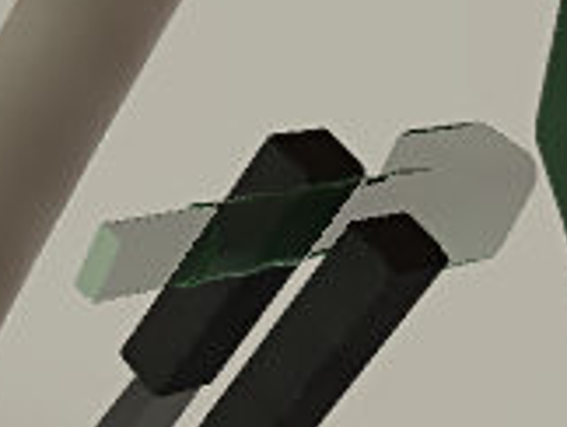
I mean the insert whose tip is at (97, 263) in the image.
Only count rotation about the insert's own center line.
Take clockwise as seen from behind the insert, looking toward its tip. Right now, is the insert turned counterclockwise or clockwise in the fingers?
Clockwise

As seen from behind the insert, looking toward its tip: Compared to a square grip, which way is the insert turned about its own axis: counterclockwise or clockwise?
Clockwise

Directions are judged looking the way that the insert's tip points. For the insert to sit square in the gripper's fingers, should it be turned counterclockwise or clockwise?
Counterclockwise

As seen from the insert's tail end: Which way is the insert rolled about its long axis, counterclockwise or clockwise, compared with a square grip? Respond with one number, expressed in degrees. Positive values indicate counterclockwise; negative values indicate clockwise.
-10
